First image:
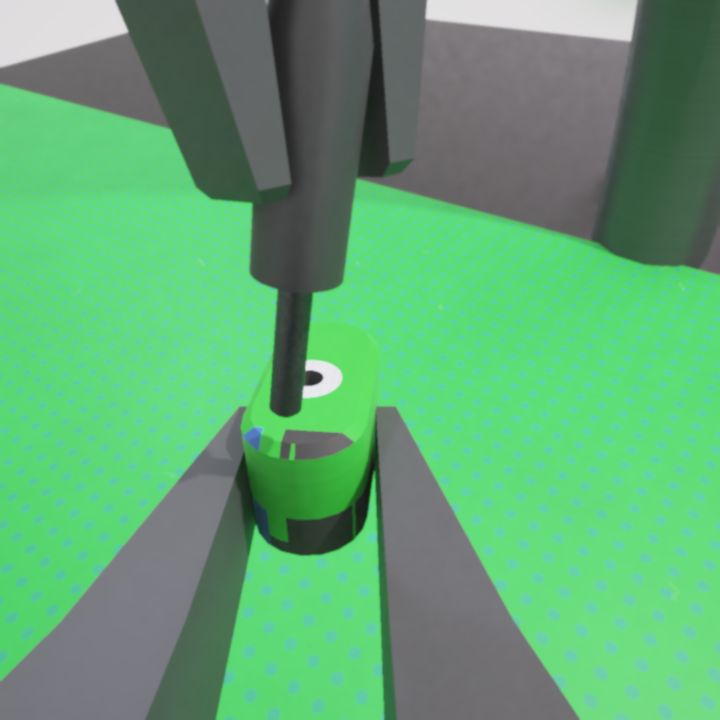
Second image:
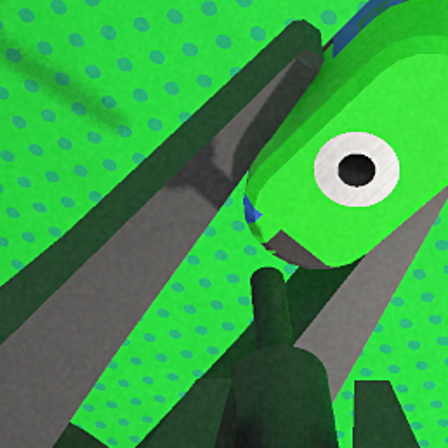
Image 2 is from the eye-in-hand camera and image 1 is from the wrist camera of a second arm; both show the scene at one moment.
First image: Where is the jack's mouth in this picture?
(308, 378)
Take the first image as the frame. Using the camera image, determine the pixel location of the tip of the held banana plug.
(285, 411)
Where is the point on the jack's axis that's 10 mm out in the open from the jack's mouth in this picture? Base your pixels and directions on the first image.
(304, 319)
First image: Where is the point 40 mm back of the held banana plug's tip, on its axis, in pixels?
(316, 46)
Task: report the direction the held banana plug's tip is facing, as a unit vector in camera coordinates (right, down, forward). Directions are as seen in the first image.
[-0.13, 0.87, 0.48]
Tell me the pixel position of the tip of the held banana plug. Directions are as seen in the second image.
(266, 277)
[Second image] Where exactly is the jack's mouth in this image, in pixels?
(356, 170)
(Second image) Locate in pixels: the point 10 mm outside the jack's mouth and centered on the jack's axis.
(355, 216)
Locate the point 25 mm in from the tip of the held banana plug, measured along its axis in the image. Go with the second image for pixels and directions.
(284, 430)
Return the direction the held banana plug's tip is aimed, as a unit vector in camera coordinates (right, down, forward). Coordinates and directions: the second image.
[-0.14, -0.63, 0.76]
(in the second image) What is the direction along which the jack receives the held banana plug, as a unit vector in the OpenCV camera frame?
[0.00, -0.60, 0.80]
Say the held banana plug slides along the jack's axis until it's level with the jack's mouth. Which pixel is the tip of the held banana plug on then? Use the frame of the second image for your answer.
(270, 251)
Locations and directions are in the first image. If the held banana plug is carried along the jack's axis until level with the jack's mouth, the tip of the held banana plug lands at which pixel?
(288, 445)
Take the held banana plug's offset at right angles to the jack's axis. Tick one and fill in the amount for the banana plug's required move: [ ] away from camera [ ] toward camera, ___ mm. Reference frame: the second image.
Toward camera, 12 mm
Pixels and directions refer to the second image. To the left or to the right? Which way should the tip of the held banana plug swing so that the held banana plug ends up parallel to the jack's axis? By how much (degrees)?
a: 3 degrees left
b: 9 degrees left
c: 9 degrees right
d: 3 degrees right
c
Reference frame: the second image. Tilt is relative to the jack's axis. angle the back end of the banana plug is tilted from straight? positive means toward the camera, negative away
-2°
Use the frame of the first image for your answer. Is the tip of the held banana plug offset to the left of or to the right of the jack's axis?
left
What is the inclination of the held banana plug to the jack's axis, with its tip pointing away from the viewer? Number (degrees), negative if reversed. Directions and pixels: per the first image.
-2
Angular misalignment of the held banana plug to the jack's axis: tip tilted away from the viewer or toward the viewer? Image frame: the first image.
toward
